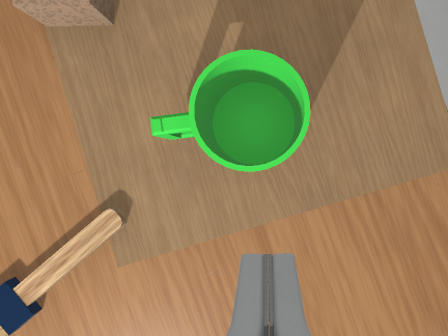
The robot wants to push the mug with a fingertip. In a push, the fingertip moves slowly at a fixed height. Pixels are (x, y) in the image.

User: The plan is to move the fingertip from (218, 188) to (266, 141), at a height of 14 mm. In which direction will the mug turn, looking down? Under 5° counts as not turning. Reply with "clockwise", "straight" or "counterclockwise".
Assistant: counterclockwise
